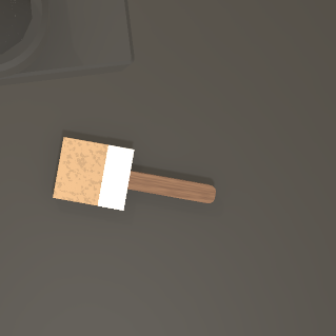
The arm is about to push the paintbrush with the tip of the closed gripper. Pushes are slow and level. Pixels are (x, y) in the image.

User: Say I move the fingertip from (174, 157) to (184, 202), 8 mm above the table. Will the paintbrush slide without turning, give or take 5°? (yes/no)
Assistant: no
